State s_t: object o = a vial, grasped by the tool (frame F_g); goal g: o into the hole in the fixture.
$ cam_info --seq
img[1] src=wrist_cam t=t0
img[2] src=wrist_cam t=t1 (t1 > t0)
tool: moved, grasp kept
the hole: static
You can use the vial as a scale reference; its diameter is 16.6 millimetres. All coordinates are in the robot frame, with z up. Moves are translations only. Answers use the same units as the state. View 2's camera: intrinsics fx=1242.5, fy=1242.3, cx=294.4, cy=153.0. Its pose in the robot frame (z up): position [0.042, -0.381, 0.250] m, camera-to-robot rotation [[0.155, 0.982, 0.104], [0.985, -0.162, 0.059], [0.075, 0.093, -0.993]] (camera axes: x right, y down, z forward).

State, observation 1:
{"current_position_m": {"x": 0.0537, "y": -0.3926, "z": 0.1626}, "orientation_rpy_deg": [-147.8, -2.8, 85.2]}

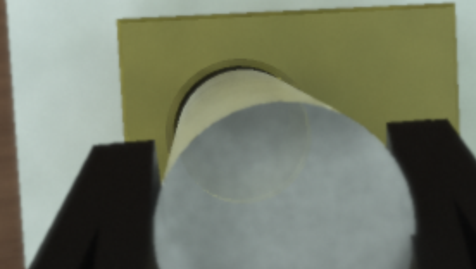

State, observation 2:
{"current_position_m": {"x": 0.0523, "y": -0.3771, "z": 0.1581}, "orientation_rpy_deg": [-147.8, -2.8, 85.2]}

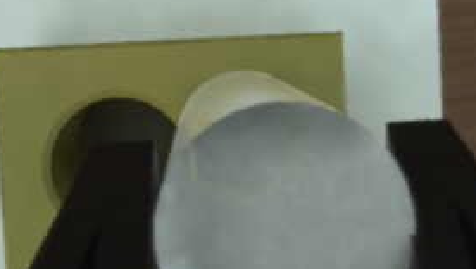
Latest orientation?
[-147.8, -2.8, 85.2]
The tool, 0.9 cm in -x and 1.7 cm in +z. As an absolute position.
{"x": 0.0433, "y": -0.3771, "z": 0.1751}
